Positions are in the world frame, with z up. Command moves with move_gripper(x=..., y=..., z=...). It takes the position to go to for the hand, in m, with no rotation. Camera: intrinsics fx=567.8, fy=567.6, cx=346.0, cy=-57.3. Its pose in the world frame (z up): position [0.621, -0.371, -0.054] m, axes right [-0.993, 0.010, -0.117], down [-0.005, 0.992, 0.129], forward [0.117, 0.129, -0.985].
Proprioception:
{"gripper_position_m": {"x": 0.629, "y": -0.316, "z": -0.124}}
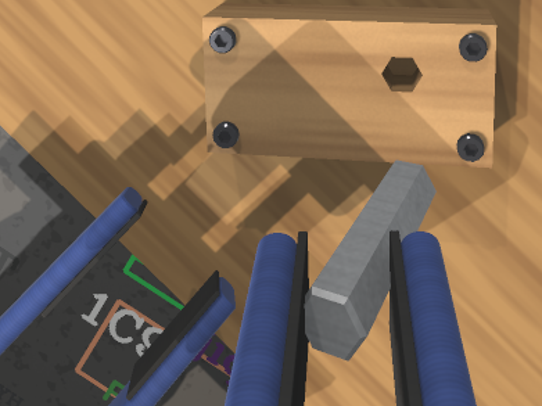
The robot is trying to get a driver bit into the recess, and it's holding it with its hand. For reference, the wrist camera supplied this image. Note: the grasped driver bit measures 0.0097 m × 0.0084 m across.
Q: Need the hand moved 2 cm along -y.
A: move_gripper(x=0.629, y=-0.336, z=-0.124)

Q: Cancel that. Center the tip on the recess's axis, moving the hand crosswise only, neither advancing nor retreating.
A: move_gripper(x=0.631, y=-0.320, z=-0.124)
